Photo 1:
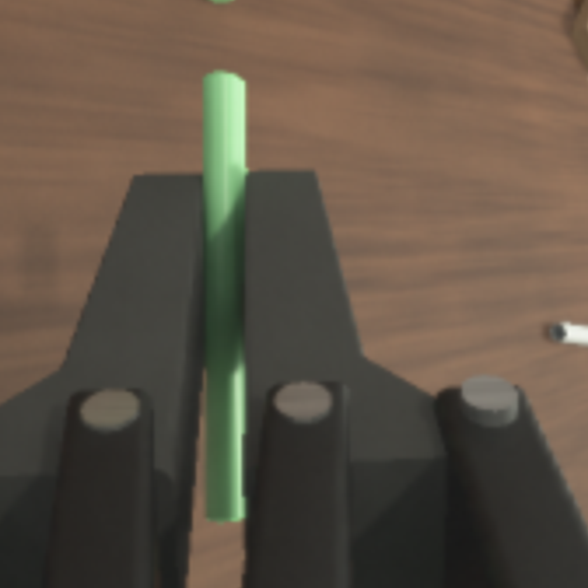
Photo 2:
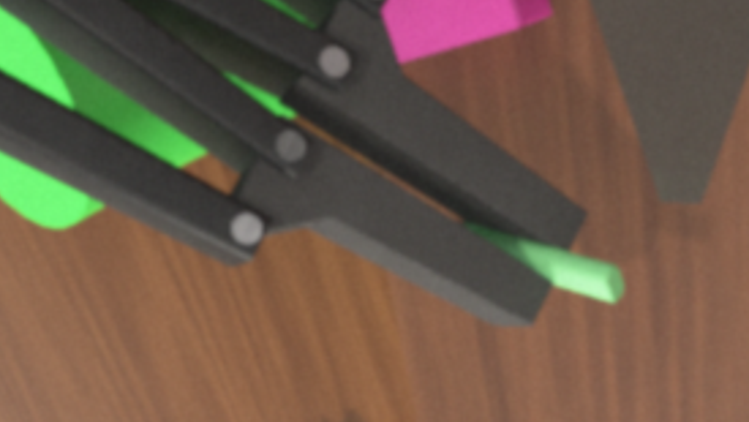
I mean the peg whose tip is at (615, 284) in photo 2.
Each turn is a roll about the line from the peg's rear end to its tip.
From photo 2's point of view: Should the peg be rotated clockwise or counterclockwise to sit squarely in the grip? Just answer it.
Counterclockwise
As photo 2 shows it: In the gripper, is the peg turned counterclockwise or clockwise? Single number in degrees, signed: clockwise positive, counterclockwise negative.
18
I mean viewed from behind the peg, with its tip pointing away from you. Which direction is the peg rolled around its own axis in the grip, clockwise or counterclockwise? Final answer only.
Counterclockwise
